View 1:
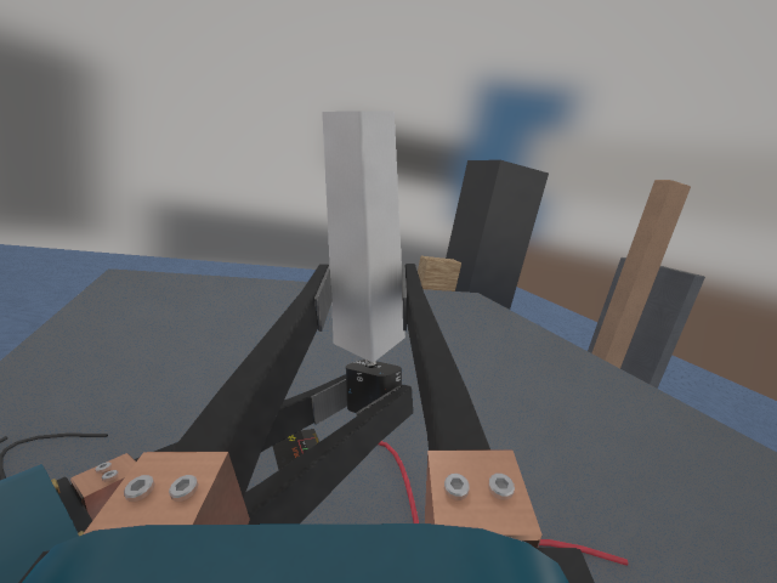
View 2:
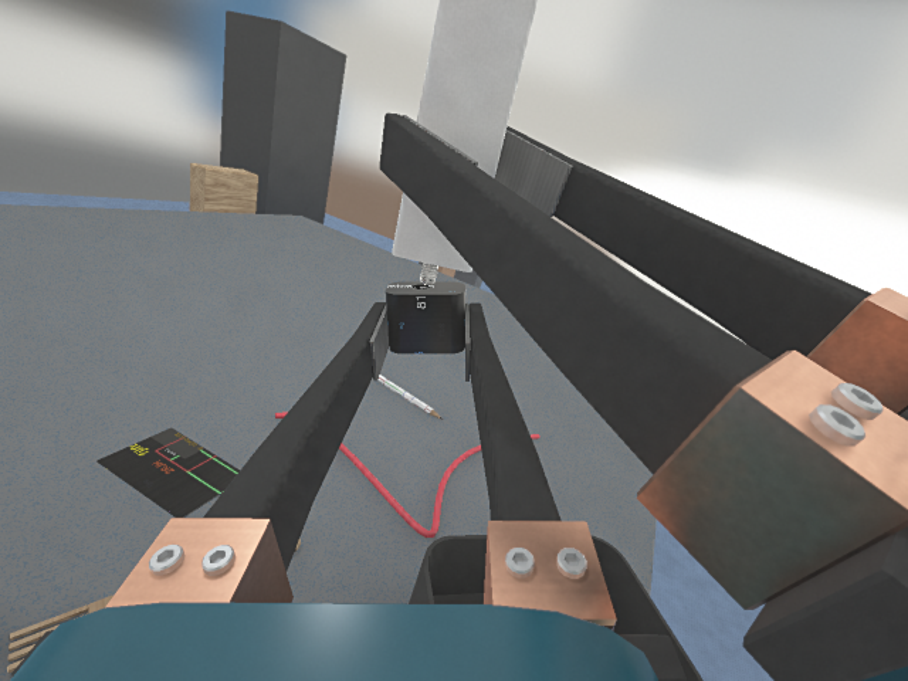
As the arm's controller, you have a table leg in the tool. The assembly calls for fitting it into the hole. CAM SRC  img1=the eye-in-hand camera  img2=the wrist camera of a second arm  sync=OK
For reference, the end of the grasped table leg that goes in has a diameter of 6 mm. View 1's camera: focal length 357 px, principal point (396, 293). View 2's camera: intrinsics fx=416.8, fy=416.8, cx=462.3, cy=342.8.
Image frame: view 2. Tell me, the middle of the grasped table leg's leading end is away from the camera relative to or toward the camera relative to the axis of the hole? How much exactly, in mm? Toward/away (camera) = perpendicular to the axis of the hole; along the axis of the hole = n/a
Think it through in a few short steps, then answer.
View 2: tip at (427, 281), hole at (420, 286)
View 1: tip at (370, 362), hole at (371, 365)
Let g be the gap along the axis, d the offset away from view 2's camera, and s the offset to the right in view 2
s ≈ 2.6 mm
In view 2 it looks 2.1 mm out along the axis: 0.96 g + 0.26 d = 2.1
In view 1 it looks -0.4 mm across the axis (right is positive): 0.6 d + 0.8 s = -0.4
Solving: g = 3.3 mm, d = -4.1 mm
So: toward, 4.1 mm

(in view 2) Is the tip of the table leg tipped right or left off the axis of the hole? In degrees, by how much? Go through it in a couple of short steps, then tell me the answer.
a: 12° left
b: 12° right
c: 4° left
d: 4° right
Tip at (427, 281)
50 mm back along its center line: (457, 141)
If it were straight, that would be at (423, 132)
The difference has a component of 31.9 px right
At about 3.17 px/mm, that's 31.9 / 3.17 = 10.1 mm
Its back end leans asin(10.1 / 50) = 12° that way, so its tip points left
So: a

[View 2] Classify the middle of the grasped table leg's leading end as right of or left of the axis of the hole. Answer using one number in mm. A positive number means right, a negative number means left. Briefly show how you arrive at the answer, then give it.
Tip at (427, 281), hole at (420, 286)
Gap along the axis ≈ 3.3 mm
Pushed straight in, it lands at (427, 289)
Its miss has a component of 6.7 px right
Scale that way ≈ 2.62 px/mm
Offset = 6.7 / 2.62 = 2.6 mm
So: +2.6

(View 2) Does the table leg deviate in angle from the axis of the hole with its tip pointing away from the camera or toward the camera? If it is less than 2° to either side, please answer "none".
away

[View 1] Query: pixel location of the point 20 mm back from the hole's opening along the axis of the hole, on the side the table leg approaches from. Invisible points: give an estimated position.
(370, 329)

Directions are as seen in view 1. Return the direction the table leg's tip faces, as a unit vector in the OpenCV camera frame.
[0.01, 0.89, 0.46]

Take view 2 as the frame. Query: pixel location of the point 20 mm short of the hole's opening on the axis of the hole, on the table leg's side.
(419, 234)

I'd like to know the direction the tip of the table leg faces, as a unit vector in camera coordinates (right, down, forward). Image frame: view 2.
[-0.23, 0.75, 0.62]

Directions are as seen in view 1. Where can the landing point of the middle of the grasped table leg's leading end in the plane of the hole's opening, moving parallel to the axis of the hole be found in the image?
(371, 368)
